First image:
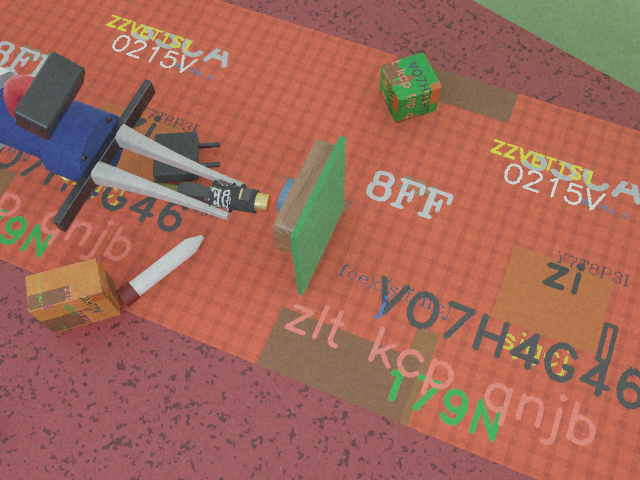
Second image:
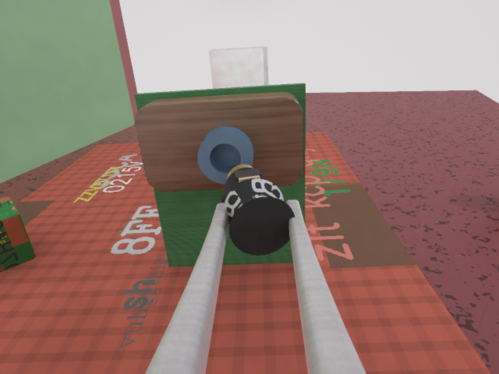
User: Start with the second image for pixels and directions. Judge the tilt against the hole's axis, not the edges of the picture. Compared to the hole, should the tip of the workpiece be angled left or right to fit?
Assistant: Right.
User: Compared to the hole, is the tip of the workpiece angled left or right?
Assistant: Left.
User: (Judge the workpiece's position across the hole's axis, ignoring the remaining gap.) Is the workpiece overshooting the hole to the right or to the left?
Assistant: right
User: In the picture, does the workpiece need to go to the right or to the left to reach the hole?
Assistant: It needs to go to the left.
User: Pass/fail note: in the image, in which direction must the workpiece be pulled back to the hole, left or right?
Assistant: Left
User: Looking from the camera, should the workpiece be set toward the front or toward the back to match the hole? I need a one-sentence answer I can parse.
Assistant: It should be set toward the front.
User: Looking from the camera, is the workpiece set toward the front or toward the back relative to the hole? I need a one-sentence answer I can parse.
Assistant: It is set toward the back.
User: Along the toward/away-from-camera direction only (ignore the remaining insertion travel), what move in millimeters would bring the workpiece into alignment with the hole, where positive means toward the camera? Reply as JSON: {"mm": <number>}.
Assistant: {"mm": 4}
